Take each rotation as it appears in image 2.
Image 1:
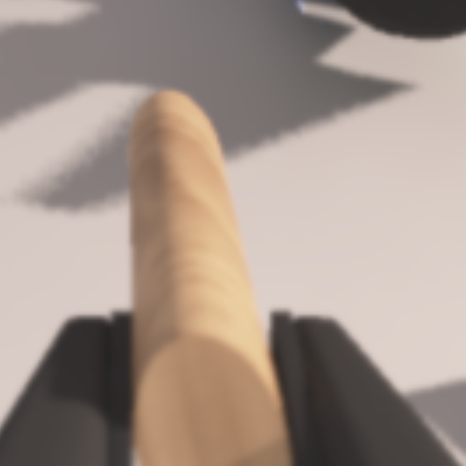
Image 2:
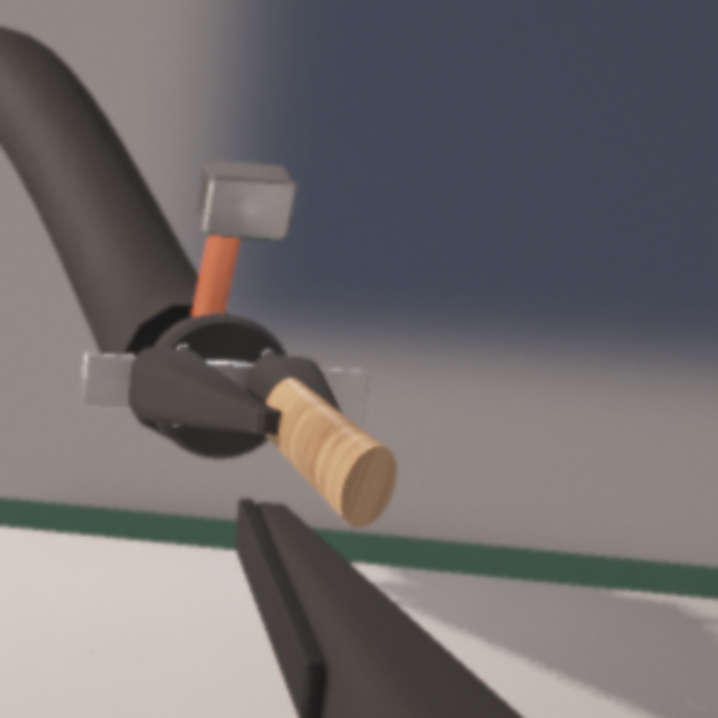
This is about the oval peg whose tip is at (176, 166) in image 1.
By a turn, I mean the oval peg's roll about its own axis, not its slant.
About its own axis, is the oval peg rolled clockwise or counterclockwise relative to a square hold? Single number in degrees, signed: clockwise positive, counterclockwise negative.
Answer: +12
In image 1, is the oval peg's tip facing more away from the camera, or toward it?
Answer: away
